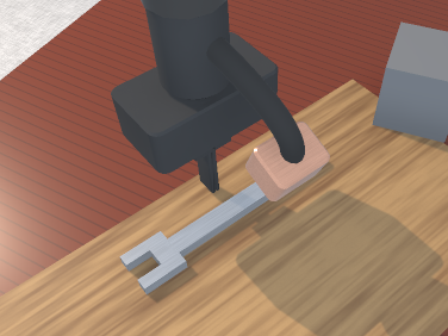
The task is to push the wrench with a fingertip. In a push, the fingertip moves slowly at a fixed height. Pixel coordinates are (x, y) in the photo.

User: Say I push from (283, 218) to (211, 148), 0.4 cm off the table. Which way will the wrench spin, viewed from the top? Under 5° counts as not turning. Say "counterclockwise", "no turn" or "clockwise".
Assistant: counterclockwise
